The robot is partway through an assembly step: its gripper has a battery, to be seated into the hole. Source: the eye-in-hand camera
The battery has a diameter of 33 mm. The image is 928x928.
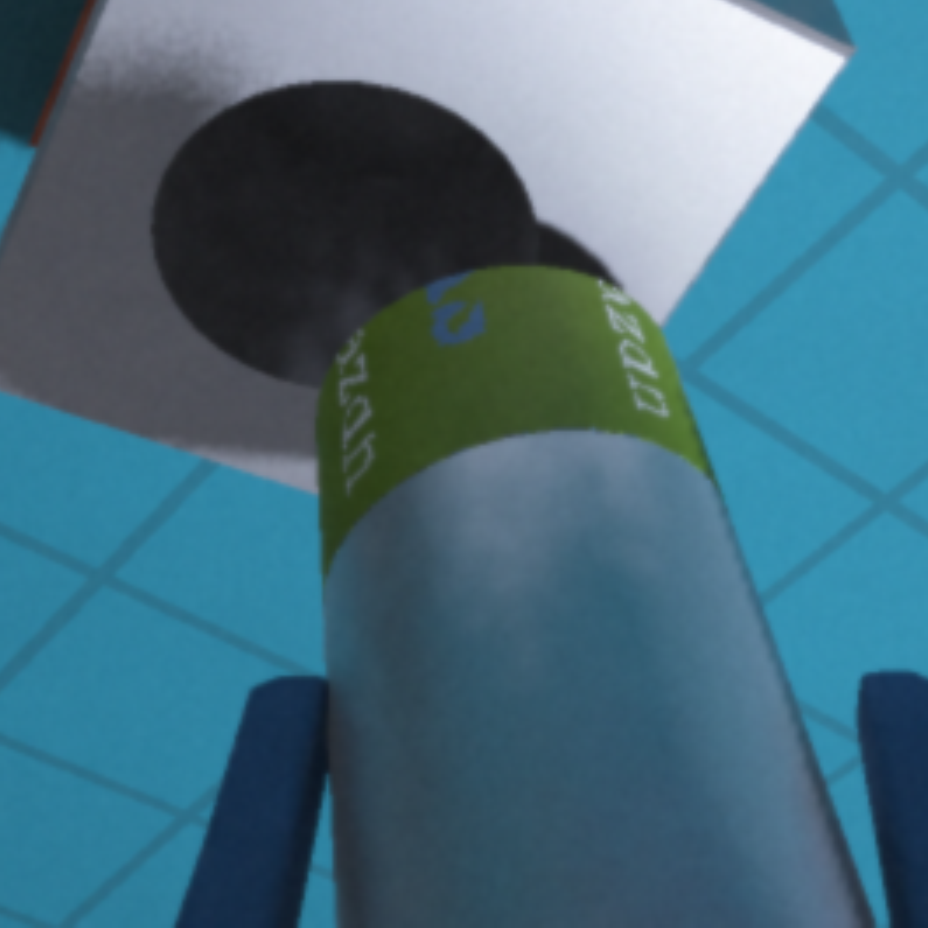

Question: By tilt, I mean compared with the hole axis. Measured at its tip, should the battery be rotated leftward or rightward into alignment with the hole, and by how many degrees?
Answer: Rightward, 9°
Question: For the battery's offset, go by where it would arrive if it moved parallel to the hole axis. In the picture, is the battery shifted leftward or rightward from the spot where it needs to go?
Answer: It's shifted rightward.
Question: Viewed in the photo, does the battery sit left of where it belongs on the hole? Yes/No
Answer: No
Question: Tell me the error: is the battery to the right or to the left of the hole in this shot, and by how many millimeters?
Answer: To the right, 15 millimeters
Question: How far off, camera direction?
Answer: 11 mm too far from the camera.
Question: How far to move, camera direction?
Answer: 11 mm toward the camera.
